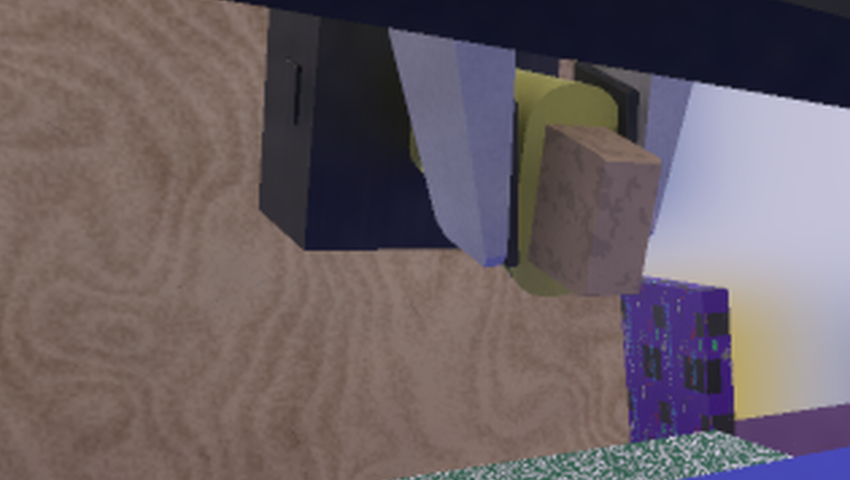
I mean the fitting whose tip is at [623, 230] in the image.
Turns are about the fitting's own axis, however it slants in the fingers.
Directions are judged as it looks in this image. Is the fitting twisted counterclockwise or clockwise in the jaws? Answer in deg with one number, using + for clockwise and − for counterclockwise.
8
